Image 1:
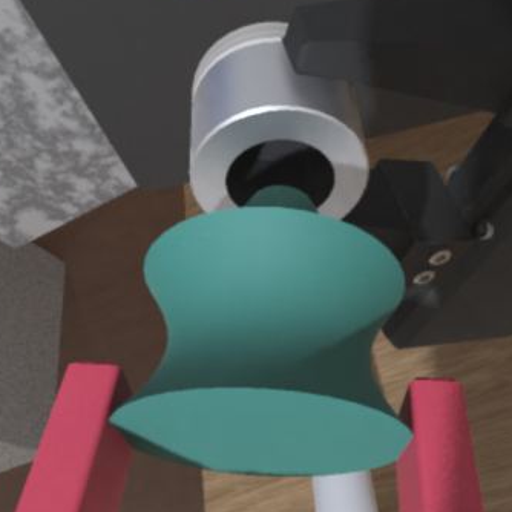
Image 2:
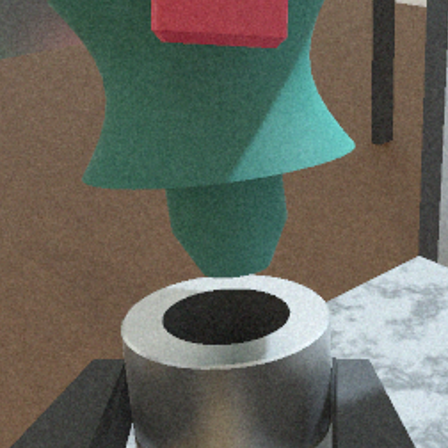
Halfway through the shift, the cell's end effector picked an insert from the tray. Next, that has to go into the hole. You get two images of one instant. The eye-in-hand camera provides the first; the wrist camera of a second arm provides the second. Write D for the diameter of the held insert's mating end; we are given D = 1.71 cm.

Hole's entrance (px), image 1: [280, 183]
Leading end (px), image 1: [281, 206]
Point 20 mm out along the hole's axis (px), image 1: [288, 274]
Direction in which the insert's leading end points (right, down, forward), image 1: [0.04, -0.87, 0.49]
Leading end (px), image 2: [236, 267]
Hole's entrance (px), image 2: [226, 314]
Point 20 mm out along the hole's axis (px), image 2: [217, 189]
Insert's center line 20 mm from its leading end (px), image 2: [217, 134]
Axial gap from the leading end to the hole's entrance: 7 mm
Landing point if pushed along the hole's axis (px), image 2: [239, 312]
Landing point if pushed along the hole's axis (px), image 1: [278, 174]
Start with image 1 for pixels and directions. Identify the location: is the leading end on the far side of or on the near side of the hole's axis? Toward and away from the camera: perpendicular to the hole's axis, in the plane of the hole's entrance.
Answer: Near side
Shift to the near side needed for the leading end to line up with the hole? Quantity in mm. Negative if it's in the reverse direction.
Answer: -2
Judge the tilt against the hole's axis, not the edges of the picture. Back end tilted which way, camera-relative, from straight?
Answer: Away from the camera.
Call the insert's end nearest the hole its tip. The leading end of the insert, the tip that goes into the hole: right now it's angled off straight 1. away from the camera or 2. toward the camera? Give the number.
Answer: 2
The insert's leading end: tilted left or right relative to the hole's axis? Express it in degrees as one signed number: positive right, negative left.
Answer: 7
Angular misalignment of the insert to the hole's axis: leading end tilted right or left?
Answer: Right
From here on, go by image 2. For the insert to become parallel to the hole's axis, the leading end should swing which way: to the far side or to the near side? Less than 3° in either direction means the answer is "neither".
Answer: Far side
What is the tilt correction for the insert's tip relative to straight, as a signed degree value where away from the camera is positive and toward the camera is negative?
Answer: +7°
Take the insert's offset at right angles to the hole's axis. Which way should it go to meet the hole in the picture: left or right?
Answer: Left
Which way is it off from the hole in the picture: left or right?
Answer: Right
